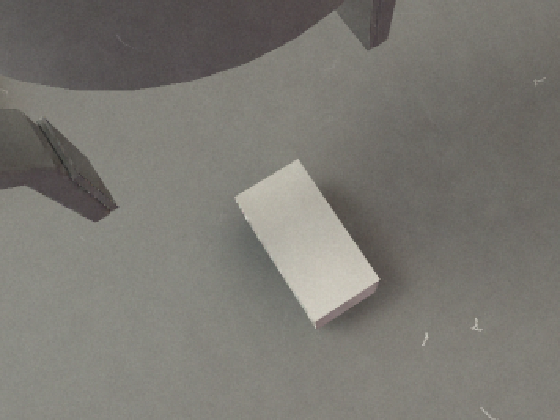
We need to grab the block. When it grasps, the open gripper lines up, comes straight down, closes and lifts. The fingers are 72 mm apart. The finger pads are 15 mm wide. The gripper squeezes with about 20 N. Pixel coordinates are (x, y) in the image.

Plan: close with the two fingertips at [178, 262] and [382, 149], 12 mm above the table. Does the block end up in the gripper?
Yes
